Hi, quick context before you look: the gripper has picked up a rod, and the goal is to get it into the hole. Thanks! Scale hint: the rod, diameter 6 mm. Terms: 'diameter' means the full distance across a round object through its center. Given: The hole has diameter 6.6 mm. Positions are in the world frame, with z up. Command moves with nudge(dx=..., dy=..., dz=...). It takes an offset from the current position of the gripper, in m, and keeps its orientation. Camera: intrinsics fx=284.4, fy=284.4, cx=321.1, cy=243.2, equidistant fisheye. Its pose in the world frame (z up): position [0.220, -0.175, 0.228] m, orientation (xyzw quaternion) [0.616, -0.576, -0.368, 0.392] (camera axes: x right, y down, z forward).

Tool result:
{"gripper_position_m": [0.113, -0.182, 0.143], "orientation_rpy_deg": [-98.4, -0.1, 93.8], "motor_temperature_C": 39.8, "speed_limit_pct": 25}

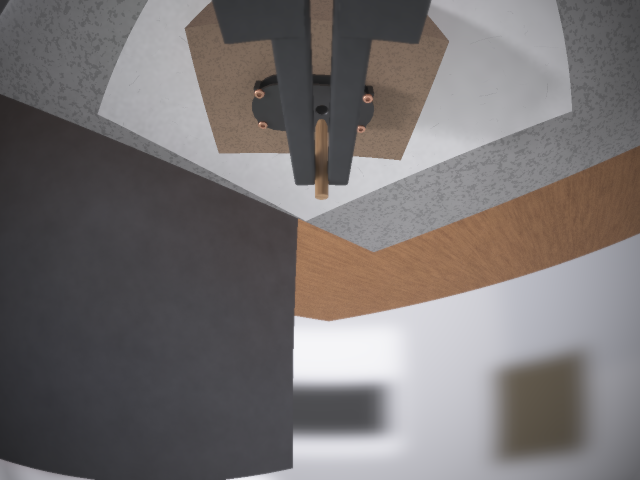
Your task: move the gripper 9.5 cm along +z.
nudge(dx=0.000, dy=0.000, dz=0.095)
